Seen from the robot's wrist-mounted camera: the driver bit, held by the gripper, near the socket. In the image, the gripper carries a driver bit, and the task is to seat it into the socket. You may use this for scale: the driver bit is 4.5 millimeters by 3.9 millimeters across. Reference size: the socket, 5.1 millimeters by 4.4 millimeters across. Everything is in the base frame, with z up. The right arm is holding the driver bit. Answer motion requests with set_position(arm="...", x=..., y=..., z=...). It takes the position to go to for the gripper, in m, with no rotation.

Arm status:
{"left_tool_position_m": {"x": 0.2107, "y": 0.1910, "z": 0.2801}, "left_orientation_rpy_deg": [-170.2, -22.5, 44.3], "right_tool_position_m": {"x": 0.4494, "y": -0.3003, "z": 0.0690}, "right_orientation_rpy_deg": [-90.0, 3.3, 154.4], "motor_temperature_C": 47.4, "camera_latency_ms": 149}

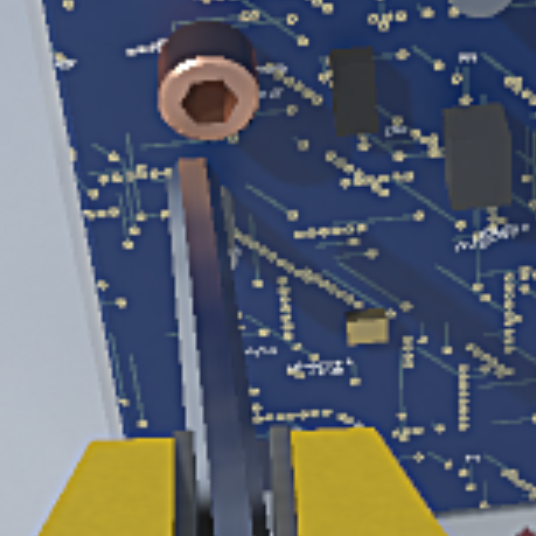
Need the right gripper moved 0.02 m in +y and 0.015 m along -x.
set_position(arm="right", x=0.4344, y=-0.2803, z=0.0690)
